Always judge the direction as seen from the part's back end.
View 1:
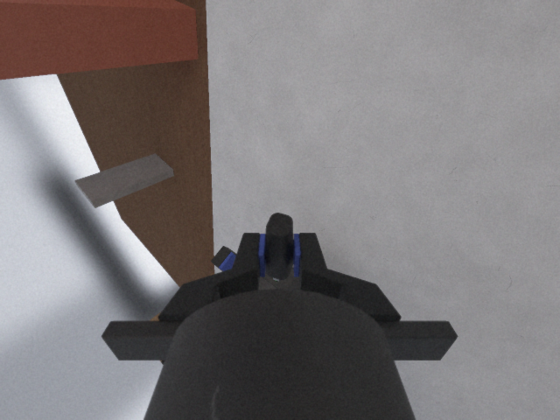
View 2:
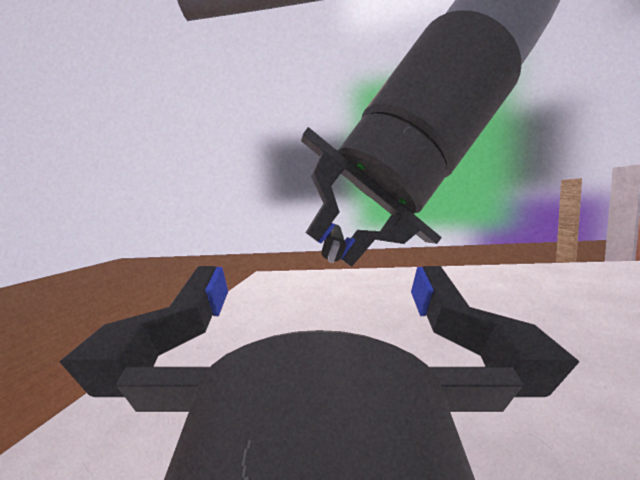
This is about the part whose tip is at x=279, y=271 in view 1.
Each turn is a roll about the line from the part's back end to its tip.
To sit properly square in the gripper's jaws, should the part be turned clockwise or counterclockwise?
counterclockwise
